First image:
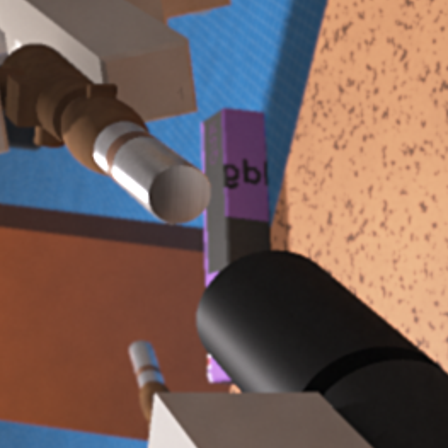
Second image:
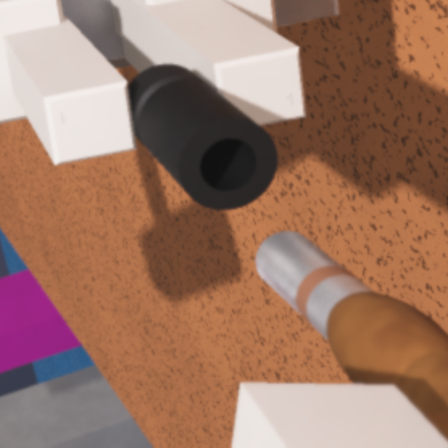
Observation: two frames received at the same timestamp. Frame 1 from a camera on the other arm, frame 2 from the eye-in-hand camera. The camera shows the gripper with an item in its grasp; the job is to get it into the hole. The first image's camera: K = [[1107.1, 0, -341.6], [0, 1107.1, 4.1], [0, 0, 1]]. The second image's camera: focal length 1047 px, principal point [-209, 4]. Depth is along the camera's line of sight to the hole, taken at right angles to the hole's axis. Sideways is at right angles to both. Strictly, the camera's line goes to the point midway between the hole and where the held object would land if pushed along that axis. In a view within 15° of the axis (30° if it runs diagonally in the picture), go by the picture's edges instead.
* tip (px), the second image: [284, 258]
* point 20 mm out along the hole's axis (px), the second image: [299, 232]
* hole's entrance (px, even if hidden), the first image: [267, 313]
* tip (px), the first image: [179, 194]
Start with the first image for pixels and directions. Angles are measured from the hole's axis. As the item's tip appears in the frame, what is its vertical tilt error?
Tip tilted up
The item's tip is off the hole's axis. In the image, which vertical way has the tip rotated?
Up
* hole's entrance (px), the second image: [228, 164]
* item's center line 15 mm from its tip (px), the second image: [352, 317]
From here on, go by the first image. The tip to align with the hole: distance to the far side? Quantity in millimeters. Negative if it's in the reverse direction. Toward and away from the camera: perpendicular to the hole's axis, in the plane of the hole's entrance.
3.7
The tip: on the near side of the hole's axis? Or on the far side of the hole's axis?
near side
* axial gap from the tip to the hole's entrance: 17.4 mm
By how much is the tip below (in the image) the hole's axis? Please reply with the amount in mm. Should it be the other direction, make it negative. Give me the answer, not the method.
-2.5
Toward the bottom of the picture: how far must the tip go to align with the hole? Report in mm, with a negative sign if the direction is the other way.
2.5
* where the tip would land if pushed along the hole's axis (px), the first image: [261, 271]
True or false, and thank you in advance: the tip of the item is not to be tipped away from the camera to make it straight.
False
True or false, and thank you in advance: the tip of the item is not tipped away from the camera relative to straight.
True
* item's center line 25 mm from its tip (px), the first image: [98, 129]
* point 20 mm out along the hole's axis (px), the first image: [174, 221]
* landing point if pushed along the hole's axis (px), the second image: [224, 196]
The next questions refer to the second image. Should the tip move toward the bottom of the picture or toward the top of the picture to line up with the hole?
up
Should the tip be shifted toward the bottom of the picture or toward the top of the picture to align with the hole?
up
